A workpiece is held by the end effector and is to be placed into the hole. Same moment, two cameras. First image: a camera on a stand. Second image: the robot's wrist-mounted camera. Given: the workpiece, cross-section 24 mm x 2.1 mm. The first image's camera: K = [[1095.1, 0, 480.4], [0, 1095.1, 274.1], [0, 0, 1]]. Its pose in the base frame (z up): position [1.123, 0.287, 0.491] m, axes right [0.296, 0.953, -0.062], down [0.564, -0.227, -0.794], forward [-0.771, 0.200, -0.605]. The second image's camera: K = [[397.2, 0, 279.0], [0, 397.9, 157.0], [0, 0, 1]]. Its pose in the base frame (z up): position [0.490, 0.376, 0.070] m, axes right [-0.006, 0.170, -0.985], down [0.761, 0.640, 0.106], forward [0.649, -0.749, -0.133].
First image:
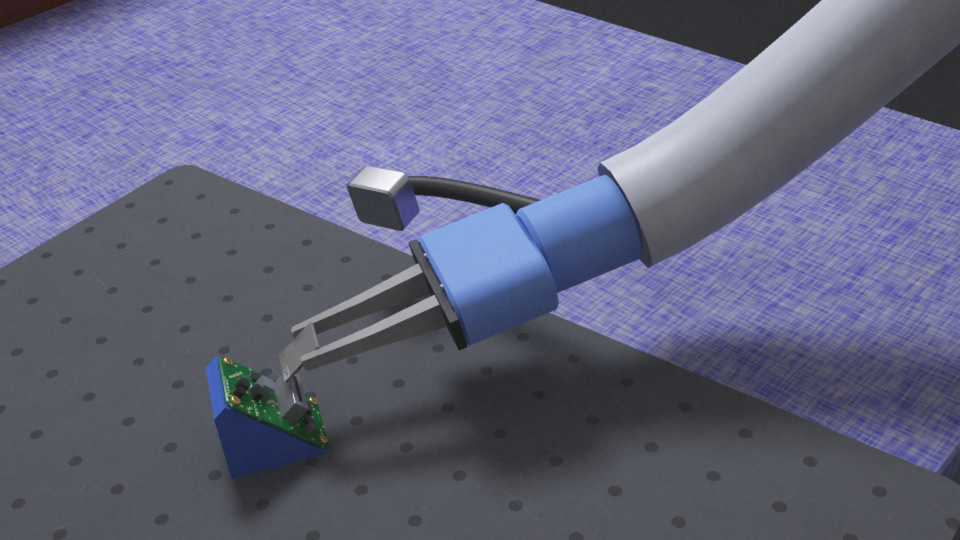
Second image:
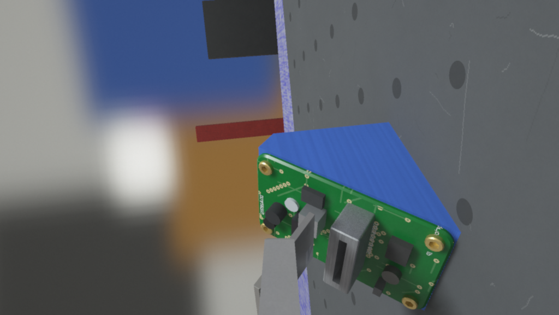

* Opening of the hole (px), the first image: [297, 388]
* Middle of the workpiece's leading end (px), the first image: [282, 369]
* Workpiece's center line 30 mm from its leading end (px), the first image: [313, 336]
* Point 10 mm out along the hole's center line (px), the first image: [307, 377]
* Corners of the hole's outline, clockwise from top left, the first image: [292, 374], [296, 376], [303, 402], [299, 401]
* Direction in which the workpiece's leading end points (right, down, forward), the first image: [-0.67, 0.69, 0.28]
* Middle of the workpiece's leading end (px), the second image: [311, 235]
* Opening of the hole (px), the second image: [339, 263]
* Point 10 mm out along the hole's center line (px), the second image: [326, 284]
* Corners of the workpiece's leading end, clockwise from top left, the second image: [309, 211], [315, 213], [313, 257], [308, 254]
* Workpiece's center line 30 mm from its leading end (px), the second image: [262, 303]
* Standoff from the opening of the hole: 2 mm
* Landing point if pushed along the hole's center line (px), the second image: [314, 231]
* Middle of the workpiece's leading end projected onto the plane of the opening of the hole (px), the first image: [280, 371]
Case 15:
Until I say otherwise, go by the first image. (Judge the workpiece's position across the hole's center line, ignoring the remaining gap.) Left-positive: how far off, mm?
15 mm
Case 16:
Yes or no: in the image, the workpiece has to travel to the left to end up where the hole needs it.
No
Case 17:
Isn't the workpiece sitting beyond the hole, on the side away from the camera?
Yes
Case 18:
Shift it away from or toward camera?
Toward
